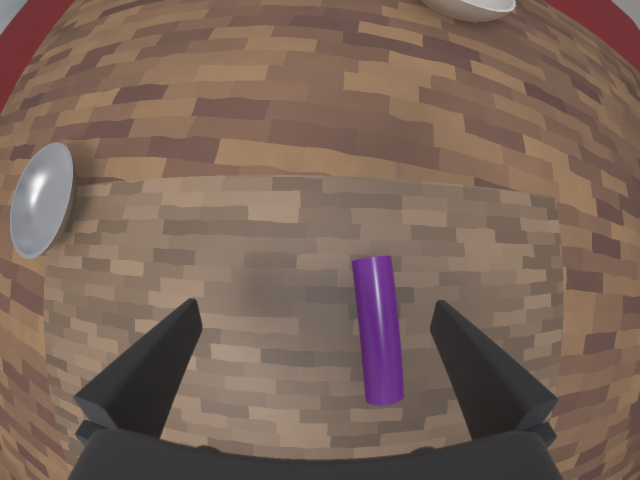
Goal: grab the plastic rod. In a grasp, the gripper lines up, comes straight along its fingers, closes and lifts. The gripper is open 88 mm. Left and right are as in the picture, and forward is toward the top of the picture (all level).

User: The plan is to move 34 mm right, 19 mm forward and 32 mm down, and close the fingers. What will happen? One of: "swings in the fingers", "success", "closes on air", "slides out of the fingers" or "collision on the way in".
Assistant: success

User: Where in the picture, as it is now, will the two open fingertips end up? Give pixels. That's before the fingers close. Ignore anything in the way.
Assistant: [294, 270] and [465, 269]
